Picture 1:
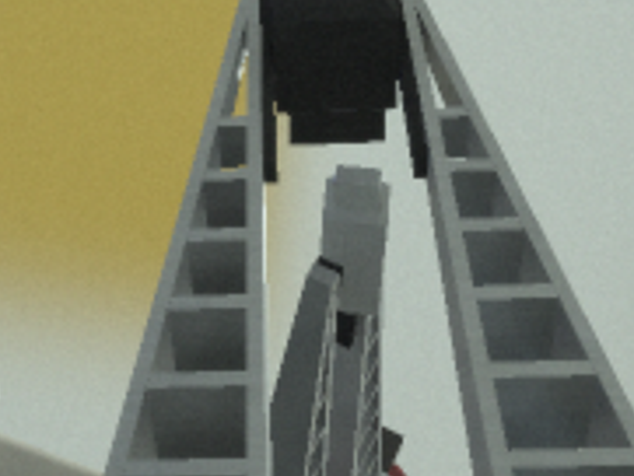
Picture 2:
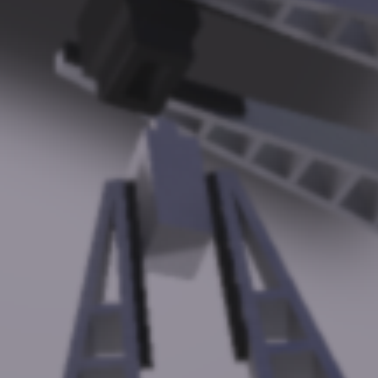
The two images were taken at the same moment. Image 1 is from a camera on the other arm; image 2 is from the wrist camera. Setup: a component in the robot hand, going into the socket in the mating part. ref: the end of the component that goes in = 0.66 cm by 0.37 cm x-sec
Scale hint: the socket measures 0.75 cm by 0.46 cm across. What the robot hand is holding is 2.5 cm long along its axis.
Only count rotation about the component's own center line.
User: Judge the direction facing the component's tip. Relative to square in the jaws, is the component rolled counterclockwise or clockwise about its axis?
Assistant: Counterclockwise
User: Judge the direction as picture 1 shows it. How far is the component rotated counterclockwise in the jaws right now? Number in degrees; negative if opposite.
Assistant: 21
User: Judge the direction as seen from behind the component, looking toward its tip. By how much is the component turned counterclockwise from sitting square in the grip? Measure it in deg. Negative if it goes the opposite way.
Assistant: -21
